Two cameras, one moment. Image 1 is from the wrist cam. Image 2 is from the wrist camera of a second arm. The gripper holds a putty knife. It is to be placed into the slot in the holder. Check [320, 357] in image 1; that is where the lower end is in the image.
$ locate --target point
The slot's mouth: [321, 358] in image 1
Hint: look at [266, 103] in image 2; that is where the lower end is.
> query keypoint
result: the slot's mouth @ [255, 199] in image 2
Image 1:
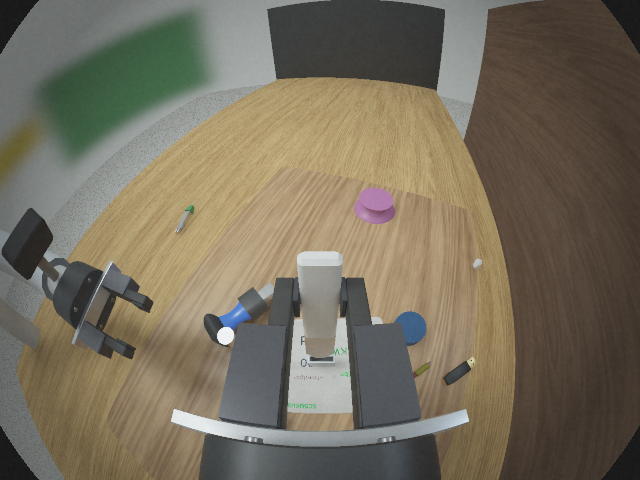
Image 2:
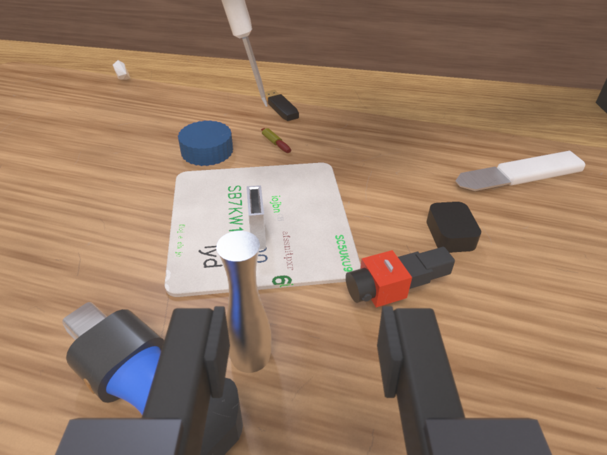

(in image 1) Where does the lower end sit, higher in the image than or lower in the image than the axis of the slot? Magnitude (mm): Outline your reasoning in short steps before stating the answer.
Lower end at [320, 357], slot at [321, 358]
Gap along the axis ≈ 59.8 mm
Pushed straight in, it lands at [323, 367]
Its miss has a component of 8.7 px down in the image
Scale that way ≈ 0.95 px/mm
Offset = 8.7 / 0.95 = 9.2 mm
So: 9.2 mm lower
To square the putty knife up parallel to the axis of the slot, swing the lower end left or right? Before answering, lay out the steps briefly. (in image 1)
Lower end at [320, 357]
50 mm back along its center line: [320, 322]
If it were straight, that would be at [314, 341]
The difference has a component of 5.0 px right
At about 1.79 px/mm, that's 5.0 / 1.79 = 2.8 mm
Its tail end leans asin(2.8 / 50) = 3° that way, so its lower end points left
So: right
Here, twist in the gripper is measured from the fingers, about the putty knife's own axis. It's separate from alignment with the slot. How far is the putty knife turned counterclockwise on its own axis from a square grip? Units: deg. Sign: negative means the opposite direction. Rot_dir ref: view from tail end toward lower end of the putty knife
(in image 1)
0
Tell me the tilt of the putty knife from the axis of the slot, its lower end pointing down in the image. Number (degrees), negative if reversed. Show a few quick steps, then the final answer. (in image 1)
Lower end at [320, 357]
50 mm back along its center line: [320, 322]
If it were straight, that would be at [314, 341]
The difference has a component of 20.1 px up in the image
At about 1.67 px/mm, that's 20.1 / 1.67 = 12.0 mm
Its tail end leans asin(12.0 / 50) = 14° that way, so its lower end points down in the image
So: 14
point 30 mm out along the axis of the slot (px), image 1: [319, 353]
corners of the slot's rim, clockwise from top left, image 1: [310, 356], [332, 356], [332, 360], [310, 361]
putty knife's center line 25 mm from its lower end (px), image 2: [251, 56]
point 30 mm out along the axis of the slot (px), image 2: [251, 156]
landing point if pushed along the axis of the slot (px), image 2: [270, 196]
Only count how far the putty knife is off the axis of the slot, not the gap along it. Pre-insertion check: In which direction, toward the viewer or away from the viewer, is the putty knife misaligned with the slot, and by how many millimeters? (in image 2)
Away from the viewer, 2.3 mm
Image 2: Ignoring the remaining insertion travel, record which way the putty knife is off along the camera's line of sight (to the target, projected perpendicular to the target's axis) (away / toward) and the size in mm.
Away, 2.3 mm
